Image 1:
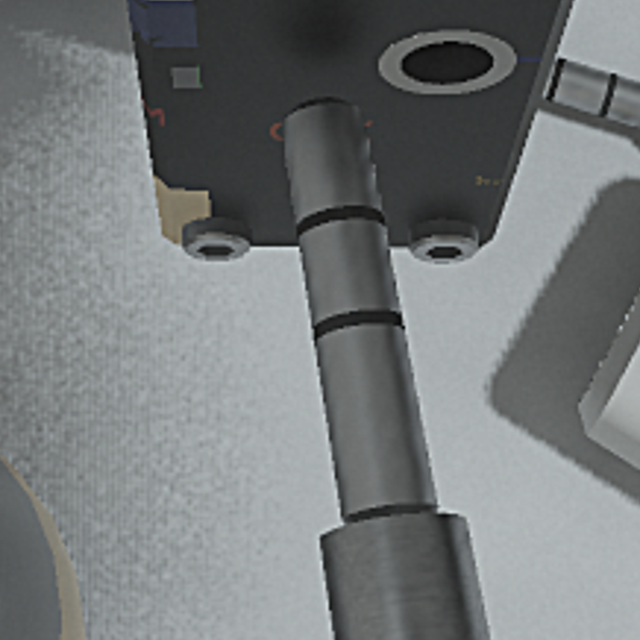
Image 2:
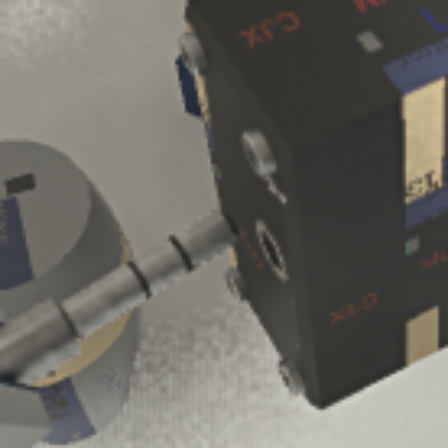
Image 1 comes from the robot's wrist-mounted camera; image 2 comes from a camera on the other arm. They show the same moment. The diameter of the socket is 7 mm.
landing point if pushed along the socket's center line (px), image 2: (245, 216)
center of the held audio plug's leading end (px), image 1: (320, 110)

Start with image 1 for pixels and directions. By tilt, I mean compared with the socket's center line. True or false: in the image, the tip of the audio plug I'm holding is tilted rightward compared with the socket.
False

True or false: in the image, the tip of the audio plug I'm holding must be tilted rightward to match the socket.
True
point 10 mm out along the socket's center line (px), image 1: (457, 187)
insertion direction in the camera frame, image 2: [0.89, -0.39, 0.24]

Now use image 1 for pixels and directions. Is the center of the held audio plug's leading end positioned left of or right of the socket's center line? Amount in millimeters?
9.6 mm left
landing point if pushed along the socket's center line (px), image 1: (319, 78)
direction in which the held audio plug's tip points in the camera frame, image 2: [0.82, -0.47, 0.31]

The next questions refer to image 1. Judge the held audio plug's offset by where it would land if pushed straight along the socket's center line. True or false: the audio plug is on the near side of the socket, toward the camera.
False

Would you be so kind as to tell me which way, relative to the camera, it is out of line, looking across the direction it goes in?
Away from the camera
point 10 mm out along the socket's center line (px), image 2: (212, 278)
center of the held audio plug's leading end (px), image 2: (230, 223)
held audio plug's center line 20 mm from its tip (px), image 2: (121, 290)
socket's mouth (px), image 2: (271, 250)
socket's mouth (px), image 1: (446, 63)

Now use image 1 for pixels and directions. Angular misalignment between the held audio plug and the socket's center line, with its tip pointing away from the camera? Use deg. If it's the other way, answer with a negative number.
-1

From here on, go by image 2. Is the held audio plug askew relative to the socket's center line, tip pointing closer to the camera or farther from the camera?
farther

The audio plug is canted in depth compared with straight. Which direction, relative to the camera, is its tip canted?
Away from the camera
